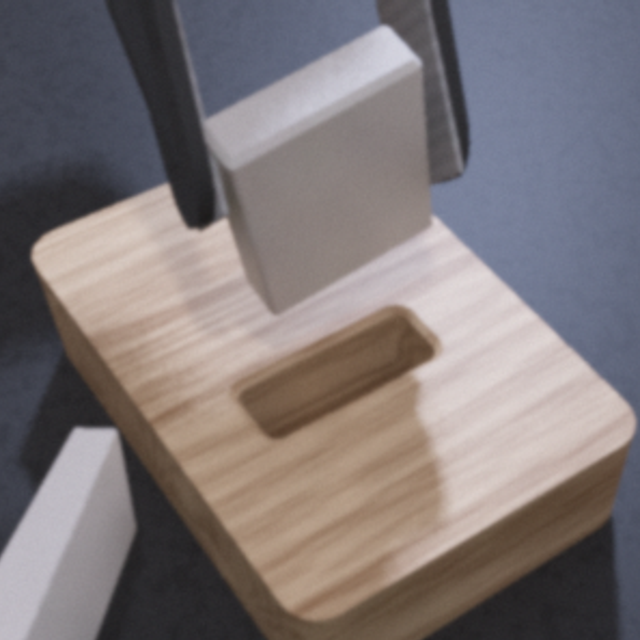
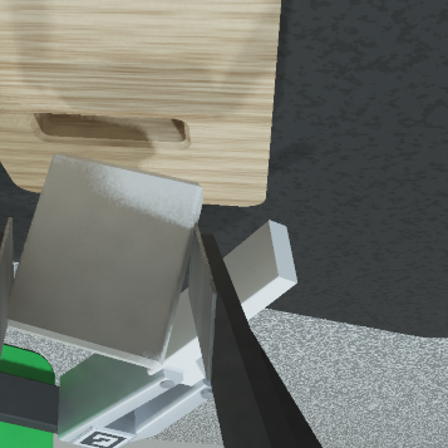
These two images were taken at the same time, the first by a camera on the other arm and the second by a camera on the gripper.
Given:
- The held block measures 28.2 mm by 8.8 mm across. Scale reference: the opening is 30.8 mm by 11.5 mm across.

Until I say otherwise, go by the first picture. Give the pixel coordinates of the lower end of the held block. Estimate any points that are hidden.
(341, 255)
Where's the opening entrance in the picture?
(338, 369)
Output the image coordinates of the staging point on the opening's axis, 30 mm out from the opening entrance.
(328, 216)
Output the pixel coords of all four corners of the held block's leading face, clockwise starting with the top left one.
(254, 282), (401, 198), (426, 227), (278, 314)
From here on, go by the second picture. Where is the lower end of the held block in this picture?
(129, 172)
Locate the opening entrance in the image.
(109, 131)
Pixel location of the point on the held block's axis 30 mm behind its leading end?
(84, 332)
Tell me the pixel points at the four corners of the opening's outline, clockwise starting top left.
(30, 115), (182, 121), (186, 147), (42, 140)
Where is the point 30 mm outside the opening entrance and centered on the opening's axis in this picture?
(88, 273)
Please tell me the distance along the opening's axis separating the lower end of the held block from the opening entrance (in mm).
13 mm
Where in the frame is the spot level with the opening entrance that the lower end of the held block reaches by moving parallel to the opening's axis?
(137, 112)
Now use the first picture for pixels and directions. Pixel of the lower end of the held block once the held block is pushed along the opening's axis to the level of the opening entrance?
(344, 315)
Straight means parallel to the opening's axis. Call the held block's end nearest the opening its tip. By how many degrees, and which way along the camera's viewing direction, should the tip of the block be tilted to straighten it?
9° toward the camera
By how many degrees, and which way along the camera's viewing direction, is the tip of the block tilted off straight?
9° away from the camera
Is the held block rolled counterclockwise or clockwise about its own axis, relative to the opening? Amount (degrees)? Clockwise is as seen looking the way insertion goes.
Clockwise, 2°
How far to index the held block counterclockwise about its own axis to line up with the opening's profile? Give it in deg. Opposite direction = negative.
+2
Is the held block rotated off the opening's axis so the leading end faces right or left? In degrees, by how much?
Right, 5°
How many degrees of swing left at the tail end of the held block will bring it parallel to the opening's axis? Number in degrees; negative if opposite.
-5
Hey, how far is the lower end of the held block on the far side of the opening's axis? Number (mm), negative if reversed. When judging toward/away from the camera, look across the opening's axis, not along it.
+11
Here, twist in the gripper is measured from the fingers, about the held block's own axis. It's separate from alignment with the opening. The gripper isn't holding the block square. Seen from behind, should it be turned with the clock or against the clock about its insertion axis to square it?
It should be turned with the clock.
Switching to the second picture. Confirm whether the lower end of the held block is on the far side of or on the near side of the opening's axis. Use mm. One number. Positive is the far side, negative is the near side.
-10
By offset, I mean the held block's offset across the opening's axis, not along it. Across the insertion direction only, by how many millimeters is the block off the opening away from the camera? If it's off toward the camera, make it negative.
-10 mm
